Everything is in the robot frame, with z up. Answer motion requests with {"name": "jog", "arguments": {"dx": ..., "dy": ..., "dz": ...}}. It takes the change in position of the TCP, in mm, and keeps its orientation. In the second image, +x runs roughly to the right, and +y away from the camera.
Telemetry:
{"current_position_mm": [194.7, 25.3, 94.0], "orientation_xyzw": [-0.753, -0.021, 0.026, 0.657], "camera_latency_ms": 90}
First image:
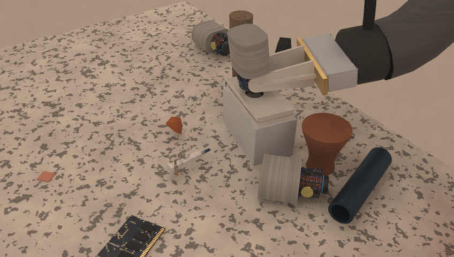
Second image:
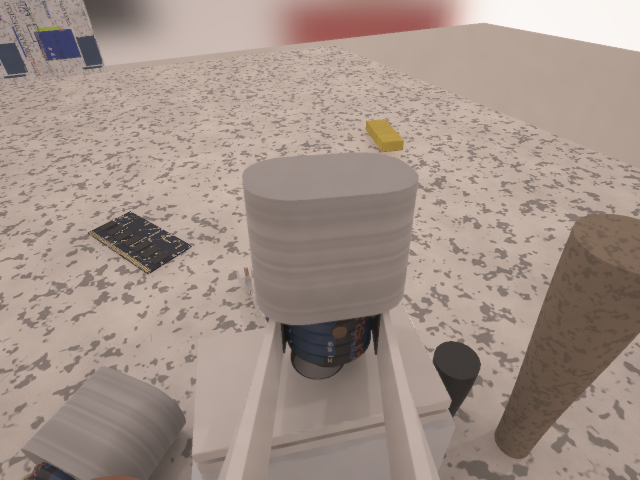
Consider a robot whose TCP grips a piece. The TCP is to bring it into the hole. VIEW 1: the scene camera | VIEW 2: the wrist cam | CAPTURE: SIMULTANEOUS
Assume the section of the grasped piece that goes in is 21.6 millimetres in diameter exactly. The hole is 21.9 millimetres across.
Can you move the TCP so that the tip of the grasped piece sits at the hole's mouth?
{"name": "jog", "arguments": {"dx": -4.4, "dy": -1.1, "dz": -3.0}}
